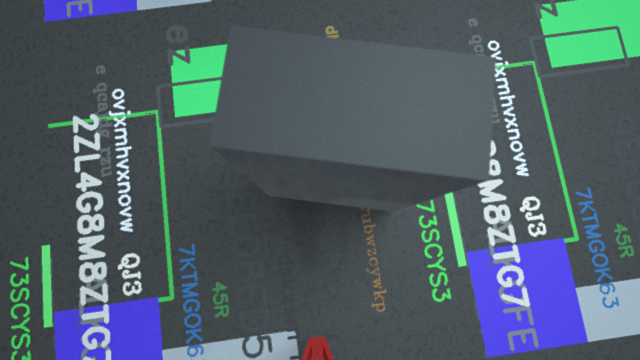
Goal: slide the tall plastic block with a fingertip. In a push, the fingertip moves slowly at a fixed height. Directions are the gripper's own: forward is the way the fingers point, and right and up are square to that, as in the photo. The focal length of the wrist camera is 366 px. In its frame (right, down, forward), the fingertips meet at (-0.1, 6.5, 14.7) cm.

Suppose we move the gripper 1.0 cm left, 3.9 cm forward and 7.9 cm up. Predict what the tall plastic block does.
It slides, and turns clockwise by about 35° (seen from above).

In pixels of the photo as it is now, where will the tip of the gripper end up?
(292, 129)

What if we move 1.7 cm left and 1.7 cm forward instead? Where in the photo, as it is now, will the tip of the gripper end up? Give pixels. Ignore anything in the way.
(278, 315)
